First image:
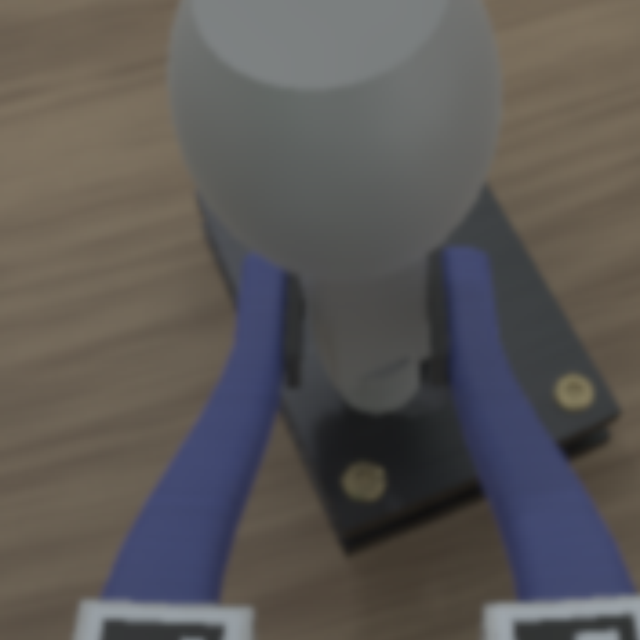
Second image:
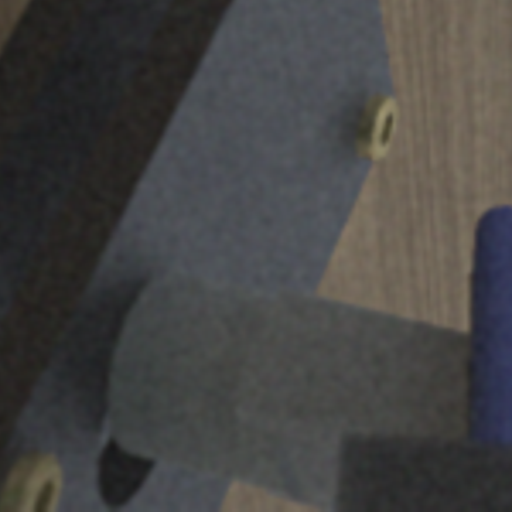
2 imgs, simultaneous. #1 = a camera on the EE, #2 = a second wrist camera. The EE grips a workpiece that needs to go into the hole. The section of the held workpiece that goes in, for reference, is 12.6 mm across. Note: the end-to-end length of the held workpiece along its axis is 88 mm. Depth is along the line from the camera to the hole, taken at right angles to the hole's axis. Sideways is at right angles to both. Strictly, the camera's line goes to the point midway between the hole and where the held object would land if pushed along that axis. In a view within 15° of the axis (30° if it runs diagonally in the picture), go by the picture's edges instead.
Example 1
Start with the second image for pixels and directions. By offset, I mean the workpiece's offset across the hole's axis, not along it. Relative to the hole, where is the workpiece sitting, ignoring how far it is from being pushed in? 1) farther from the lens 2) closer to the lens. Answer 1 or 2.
2
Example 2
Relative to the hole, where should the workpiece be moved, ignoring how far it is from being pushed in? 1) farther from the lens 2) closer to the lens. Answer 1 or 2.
1
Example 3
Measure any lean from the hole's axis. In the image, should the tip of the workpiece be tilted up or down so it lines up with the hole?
up
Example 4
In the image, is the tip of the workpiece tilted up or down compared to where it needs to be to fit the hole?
down
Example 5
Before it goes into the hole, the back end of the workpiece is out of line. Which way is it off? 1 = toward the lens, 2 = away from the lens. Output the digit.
1
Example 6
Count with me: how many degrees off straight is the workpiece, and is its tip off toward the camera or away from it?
3 degrees, away from the camera.
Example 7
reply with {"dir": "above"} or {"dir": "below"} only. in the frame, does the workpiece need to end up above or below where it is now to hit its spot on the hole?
{"dir": "below"}
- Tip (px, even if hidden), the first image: [378, 375]
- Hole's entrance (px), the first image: [412, 372]
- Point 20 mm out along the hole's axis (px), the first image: [416, 311]
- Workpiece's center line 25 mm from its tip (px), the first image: [366, 299]
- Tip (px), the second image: [147, 358]
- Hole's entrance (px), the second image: [144, 407]
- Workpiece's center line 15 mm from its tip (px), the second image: [346, 410]
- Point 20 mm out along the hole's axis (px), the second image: [407, 491]
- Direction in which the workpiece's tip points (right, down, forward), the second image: [-0.94, -0.15, 0.32]
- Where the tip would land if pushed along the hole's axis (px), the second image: [140, 356]
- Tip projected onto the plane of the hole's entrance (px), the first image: [378, 376]
